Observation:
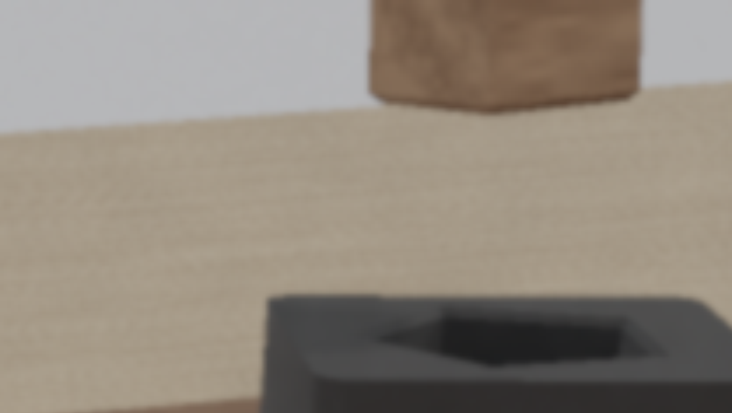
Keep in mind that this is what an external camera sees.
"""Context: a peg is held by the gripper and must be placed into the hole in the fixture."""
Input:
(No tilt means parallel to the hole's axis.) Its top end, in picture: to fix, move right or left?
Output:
right

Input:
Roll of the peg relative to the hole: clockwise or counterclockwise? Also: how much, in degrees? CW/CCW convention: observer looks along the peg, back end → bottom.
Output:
0°

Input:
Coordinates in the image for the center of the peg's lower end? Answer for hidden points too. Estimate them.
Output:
(508, 96)

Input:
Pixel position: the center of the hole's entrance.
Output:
(515, 335)

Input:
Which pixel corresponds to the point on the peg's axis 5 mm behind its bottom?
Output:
(509, 50)

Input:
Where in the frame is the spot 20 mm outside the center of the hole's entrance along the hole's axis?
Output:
(530, 155)

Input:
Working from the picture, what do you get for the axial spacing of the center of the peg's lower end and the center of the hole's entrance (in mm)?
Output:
26

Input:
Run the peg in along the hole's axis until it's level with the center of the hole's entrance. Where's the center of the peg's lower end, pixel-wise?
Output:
(489, 335)
